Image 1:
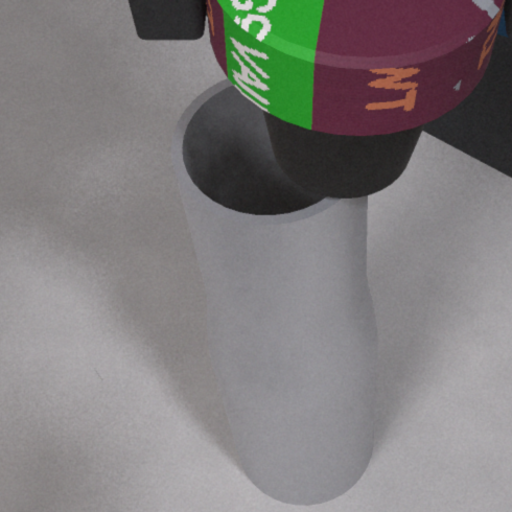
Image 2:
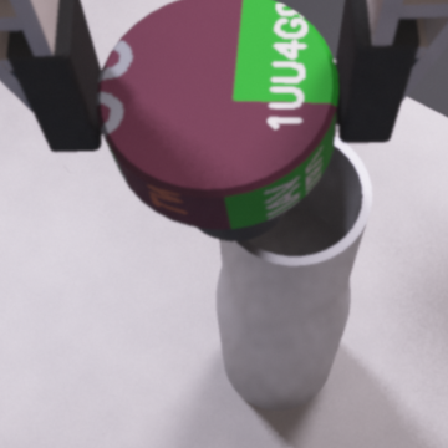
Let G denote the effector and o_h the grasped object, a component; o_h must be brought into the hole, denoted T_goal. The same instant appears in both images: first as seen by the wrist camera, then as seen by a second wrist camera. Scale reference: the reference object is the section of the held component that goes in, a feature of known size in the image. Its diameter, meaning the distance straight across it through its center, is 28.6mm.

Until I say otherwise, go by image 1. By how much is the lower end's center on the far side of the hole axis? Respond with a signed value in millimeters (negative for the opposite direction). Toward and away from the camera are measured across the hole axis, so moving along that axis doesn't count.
-1.3
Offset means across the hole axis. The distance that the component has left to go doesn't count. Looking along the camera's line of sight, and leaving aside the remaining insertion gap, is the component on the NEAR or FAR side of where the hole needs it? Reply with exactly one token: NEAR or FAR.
NEAR
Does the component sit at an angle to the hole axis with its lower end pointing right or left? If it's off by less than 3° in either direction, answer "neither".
Left
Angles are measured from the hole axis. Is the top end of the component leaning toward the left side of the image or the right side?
Right side
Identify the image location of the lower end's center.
(342, 141)
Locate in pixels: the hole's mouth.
(270, 143)
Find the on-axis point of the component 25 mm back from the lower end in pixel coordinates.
(351, 27)
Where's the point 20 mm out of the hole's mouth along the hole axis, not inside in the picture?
(259, 55)
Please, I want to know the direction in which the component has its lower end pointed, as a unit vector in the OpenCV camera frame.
[-0.06, 0.49, 0.87]
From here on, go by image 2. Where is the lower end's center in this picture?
(235, 190)
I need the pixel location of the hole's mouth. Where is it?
(293, 192)
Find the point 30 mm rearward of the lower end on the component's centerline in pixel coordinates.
(220, 113)
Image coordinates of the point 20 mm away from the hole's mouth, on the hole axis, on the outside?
(297, 144)
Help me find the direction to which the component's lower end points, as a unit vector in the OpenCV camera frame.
[0.08, 0.42, 0.90]
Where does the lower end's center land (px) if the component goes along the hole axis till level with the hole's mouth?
(235, 192)
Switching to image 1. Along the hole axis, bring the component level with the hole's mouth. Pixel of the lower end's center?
(342, 144)
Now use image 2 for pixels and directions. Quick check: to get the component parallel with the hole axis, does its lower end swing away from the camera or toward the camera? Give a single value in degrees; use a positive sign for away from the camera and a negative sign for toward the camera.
-0.3
